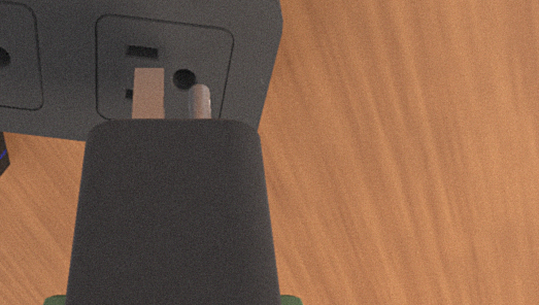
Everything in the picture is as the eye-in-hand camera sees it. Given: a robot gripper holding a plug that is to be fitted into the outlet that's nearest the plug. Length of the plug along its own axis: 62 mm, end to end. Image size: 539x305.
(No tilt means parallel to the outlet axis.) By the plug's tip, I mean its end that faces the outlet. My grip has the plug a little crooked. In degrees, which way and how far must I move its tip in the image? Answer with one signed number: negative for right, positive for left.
-6°
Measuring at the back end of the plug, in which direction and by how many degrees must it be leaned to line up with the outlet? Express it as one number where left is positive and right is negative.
+6°
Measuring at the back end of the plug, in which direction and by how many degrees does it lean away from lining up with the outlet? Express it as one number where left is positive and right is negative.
-6°
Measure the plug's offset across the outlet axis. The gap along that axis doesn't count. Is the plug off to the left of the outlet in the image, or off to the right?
It's off to the right.
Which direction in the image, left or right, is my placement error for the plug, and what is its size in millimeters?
Right, 3.4 mm
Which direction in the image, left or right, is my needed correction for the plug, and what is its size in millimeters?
Left, 3.4 mm
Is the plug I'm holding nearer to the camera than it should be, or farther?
It's nearer than it should be.
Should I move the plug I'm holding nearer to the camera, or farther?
I should move it farther.
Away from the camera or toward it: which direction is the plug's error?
Toward the camera.
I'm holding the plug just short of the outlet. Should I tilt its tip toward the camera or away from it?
Away from the camera.
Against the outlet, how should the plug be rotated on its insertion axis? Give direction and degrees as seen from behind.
Clockwise 5°
